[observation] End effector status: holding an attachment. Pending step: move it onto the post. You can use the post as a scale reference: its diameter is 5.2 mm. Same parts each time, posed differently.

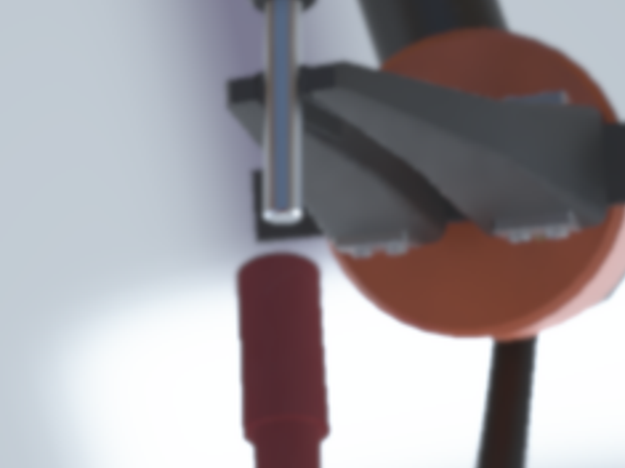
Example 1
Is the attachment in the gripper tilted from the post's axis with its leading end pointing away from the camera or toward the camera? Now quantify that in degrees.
Away, 17°

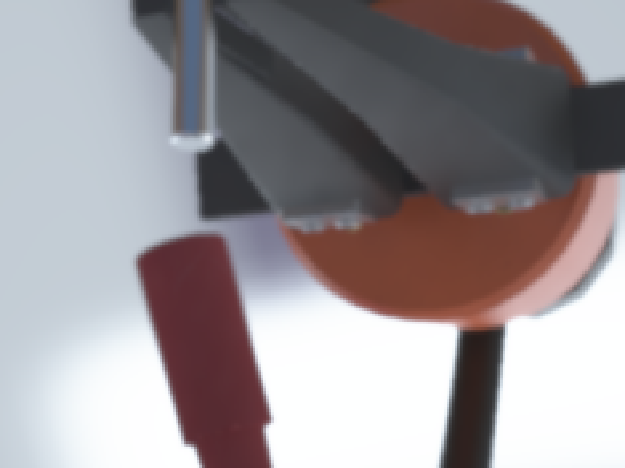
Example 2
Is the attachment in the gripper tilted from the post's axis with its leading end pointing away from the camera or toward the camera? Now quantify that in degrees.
Toward, 1°

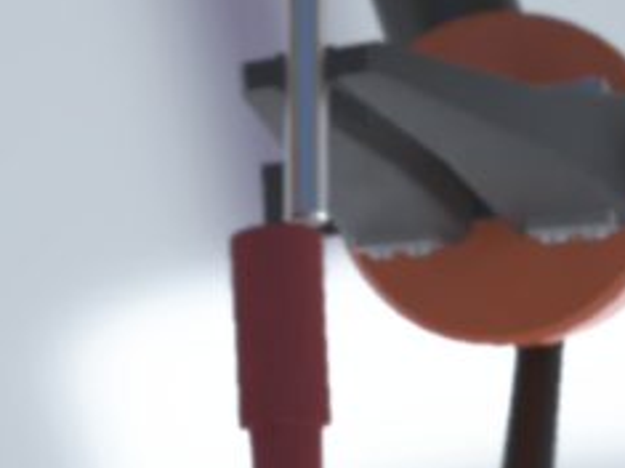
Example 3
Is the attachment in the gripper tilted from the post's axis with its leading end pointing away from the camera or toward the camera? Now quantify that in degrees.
0°
